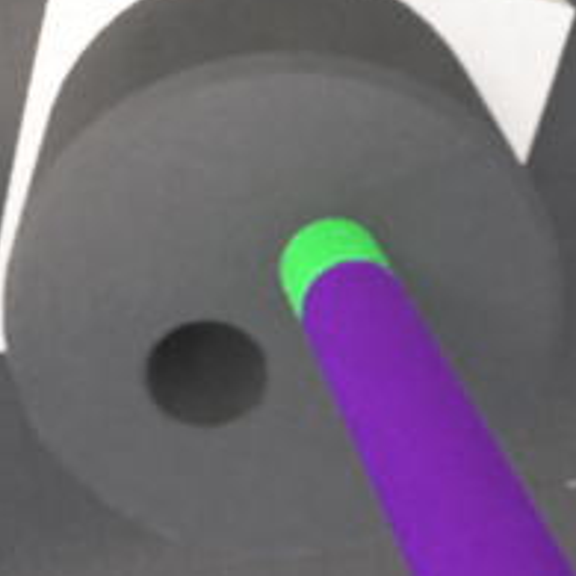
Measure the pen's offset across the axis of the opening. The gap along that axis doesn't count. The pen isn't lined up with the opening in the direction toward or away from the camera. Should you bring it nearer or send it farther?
Farther
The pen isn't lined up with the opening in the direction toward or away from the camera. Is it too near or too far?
Too near
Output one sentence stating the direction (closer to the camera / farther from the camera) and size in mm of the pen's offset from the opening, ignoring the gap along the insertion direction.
The pen is 13.0 mm closer to the camera.
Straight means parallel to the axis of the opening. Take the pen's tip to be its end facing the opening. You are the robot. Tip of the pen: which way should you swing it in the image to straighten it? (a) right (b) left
a
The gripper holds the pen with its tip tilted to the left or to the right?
The tip is tilted to the left.
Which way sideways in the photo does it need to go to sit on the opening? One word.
left
